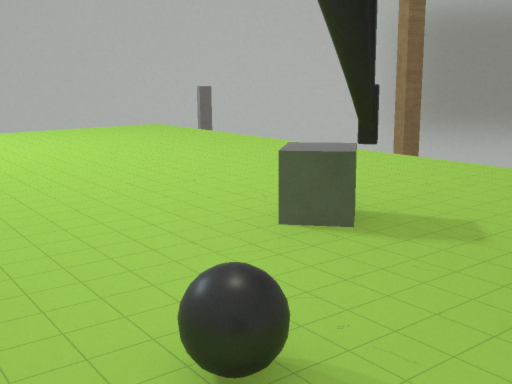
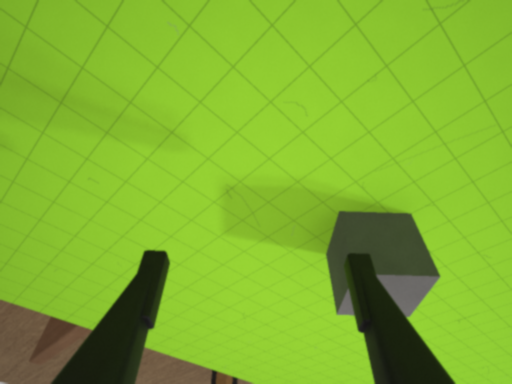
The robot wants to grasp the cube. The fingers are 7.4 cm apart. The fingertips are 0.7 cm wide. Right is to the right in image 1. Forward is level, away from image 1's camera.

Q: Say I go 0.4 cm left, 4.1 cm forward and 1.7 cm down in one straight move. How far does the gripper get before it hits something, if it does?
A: About 1.9 cm
